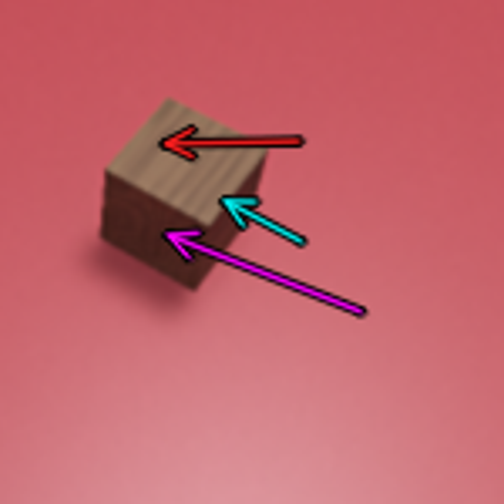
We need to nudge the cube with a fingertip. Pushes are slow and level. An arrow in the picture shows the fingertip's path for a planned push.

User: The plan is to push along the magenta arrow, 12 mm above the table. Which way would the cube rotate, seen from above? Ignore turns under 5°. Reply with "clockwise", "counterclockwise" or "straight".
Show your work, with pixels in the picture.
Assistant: The push goes from (361, 311) to (169, 235).
In the picture, it goes mostly left.
The center of mass is at (181, 194). Projected to the push's height, it's at (180, 200).
The push's line passes below the center of mass.
Pushing left, below the center of mass, turns it clockwise.
Answer: clockwise
